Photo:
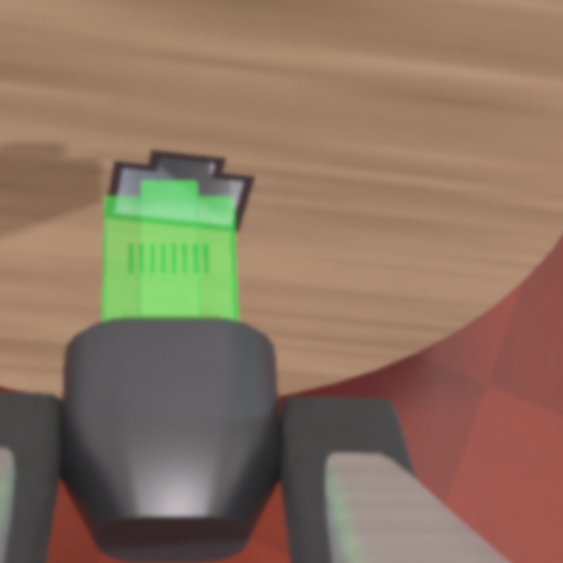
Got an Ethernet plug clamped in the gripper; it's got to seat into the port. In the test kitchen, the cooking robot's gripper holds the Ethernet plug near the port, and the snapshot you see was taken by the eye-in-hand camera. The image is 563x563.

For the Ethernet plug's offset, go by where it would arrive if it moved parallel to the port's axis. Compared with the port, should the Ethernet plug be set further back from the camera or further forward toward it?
Further back

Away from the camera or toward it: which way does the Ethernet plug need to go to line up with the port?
away

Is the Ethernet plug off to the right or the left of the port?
It's off to the left.

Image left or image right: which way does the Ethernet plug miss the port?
Image left

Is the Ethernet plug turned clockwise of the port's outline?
No.
